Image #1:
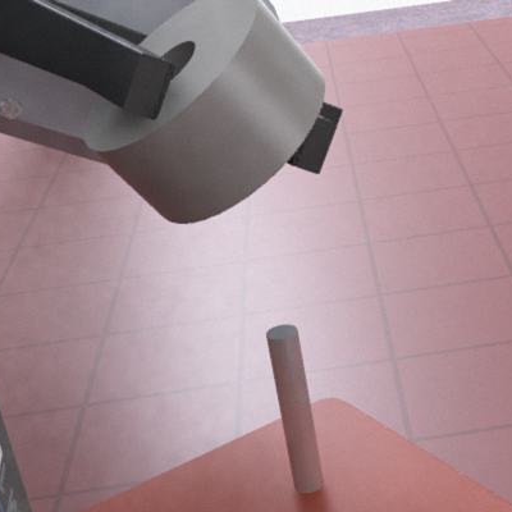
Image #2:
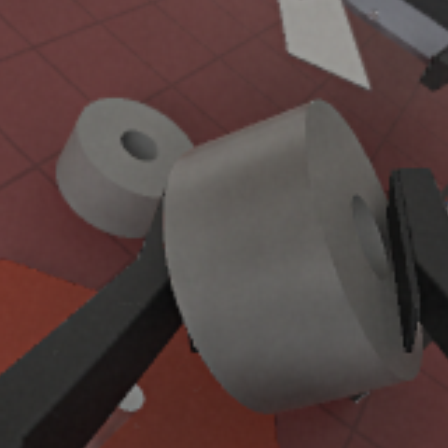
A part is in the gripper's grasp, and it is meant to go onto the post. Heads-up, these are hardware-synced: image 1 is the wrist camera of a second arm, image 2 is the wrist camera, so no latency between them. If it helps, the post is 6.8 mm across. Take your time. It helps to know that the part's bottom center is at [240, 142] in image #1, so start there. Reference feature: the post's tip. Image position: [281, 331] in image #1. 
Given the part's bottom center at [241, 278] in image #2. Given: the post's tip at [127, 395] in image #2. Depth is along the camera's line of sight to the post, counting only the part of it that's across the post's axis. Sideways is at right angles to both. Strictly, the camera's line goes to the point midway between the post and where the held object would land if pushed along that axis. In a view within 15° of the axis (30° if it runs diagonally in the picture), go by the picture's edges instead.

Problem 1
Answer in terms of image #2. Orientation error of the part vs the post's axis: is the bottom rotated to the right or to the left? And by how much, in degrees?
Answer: 29.2 degrees left
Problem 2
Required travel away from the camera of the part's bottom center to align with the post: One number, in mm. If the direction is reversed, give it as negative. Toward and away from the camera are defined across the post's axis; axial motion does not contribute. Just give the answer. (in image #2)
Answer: -1.0
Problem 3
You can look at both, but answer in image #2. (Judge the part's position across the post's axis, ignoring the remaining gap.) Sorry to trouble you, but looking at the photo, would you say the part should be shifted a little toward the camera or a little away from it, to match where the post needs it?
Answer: toward
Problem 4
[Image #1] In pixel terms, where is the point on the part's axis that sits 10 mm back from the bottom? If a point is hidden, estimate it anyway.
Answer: [206, 106]
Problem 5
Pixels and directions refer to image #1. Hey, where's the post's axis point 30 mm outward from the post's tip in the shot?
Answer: [258, 199]
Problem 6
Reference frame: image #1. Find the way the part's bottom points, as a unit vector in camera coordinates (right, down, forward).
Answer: [0.55, 0.59, 0.60]
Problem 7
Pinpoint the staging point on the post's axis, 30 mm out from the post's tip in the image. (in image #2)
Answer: [195, 318]
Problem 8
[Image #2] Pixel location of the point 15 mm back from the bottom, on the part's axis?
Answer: [334, 249]
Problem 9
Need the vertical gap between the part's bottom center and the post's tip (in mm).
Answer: 42.4
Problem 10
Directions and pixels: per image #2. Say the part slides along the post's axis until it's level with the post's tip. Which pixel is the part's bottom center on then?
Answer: [135, 396]
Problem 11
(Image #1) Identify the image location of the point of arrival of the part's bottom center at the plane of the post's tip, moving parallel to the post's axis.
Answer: [275, 334]
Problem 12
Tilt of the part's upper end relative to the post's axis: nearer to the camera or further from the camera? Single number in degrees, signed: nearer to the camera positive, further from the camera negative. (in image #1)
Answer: 11.5
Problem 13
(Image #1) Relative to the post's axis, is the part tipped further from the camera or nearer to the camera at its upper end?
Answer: Nearer
